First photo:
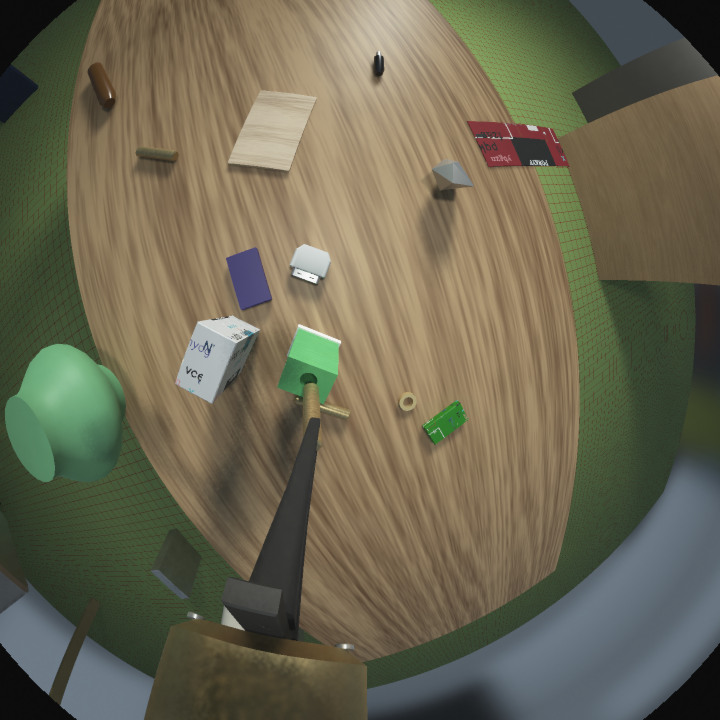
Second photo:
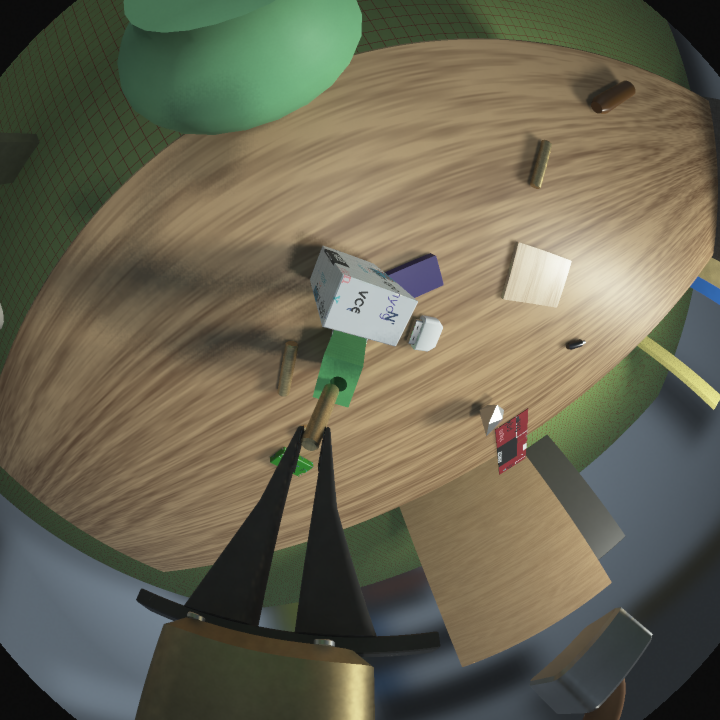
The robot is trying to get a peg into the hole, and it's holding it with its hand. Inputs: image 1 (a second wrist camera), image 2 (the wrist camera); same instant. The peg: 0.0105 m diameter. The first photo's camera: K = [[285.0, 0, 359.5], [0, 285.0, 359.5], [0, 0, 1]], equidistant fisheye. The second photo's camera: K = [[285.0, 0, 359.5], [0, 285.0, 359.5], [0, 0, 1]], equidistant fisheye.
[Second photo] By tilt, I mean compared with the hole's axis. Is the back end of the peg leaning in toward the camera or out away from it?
away
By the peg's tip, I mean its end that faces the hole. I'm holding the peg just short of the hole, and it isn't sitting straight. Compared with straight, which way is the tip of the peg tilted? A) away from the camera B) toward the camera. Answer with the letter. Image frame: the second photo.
B
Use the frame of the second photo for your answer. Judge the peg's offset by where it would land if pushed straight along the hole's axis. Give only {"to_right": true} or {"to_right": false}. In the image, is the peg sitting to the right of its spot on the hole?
{"to_right": false}
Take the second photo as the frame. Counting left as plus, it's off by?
3 mm
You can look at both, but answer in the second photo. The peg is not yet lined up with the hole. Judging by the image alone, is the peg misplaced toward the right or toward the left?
Toward the left
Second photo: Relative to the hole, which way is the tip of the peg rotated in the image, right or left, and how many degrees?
Right, 4 degrees
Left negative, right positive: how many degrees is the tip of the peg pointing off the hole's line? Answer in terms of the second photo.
4°
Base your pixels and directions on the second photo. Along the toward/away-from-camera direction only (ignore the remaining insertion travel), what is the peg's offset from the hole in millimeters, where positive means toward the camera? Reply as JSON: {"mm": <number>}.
{"mm": -3}
